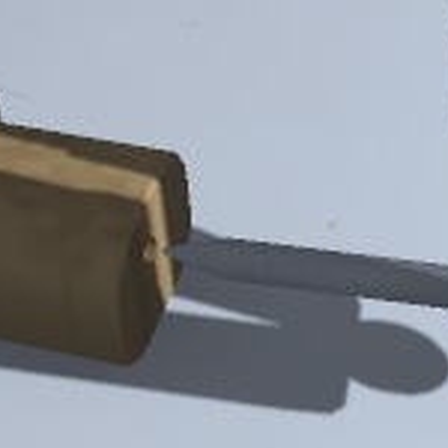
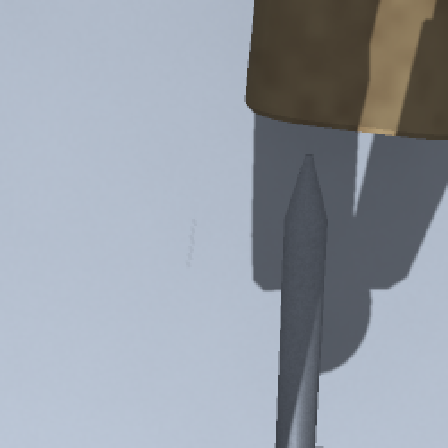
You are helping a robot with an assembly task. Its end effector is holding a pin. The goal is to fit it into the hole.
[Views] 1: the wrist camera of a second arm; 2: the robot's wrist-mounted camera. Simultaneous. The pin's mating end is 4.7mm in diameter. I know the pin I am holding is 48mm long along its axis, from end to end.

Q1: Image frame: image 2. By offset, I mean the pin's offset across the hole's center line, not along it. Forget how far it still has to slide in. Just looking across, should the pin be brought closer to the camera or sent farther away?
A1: farther away
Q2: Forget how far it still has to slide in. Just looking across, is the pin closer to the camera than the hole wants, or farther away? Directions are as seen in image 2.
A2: closer
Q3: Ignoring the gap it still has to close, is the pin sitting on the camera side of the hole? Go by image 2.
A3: Yes
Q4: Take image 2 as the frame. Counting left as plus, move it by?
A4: -2.8 mm
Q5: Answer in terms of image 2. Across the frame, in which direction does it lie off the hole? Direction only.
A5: left
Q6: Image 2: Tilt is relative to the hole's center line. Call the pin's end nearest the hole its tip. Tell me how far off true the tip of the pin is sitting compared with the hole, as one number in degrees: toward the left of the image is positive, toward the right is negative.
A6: 4°
